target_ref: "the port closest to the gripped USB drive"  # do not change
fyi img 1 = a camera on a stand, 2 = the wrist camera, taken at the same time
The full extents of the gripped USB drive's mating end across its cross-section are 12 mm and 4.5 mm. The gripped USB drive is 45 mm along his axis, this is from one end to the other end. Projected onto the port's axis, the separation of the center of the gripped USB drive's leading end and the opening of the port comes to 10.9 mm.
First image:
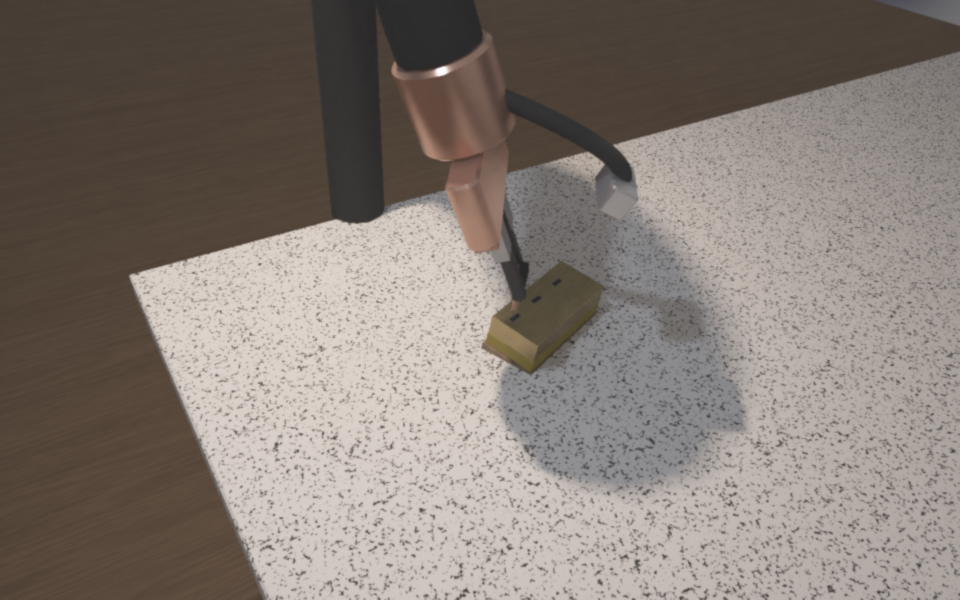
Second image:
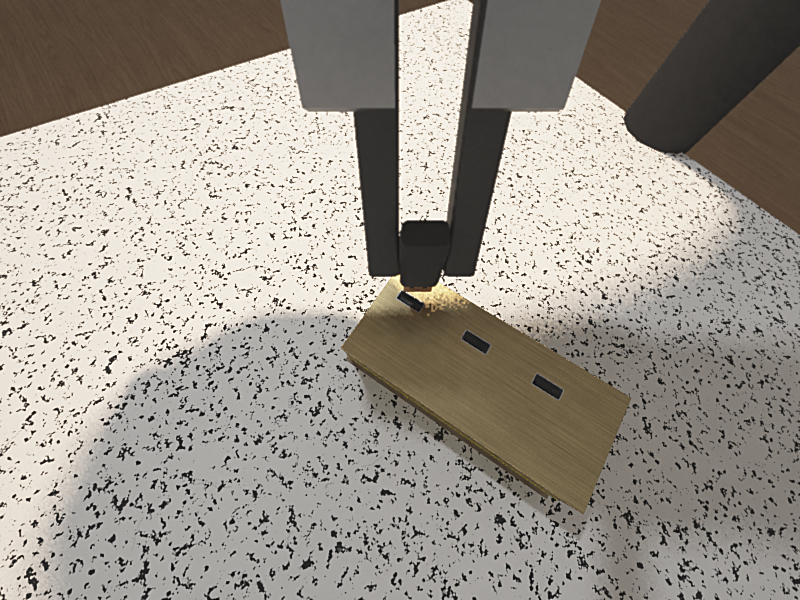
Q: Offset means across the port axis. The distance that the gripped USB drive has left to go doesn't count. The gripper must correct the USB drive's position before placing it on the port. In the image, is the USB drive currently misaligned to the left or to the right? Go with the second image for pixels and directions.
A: To the right
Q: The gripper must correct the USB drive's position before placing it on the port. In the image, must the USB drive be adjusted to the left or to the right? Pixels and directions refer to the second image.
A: To the left
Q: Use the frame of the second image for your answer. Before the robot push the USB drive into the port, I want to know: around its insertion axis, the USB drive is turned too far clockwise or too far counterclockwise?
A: Too far counterclockwise
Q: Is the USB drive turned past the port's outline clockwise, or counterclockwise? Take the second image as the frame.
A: counterclockwise
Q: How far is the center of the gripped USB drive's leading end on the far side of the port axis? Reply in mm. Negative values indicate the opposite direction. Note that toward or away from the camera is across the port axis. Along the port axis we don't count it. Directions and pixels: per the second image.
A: 3
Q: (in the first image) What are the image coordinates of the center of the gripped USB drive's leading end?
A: x=514, y=305
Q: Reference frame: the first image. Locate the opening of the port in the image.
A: x=514, y=317
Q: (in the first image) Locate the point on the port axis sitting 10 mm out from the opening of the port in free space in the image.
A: x=516, y=309
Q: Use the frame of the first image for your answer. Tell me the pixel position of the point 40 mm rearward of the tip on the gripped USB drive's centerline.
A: x=522, y=271
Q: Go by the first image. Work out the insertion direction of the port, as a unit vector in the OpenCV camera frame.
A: [-0.15, 0.73, 0.67]
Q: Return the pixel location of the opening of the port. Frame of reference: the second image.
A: x=410, y=301
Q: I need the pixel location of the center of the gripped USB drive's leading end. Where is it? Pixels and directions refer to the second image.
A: x=417, y=287
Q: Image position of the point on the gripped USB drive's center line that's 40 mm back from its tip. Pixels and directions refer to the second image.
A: x=424, y=241
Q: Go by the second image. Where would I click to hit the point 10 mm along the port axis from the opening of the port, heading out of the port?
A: x=411, y=293
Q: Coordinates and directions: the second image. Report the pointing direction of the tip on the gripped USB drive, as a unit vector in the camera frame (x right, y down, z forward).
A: [0.00, 0.31, 0.95]
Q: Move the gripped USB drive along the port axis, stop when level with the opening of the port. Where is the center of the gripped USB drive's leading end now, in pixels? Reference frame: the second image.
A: x=416, y=295
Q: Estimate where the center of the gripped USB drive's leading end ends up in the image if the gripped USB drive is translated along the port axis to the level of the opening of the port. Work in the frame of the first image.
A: x=512, y=314
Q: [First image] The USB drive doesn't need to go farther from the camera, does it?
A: No, it doesn't.
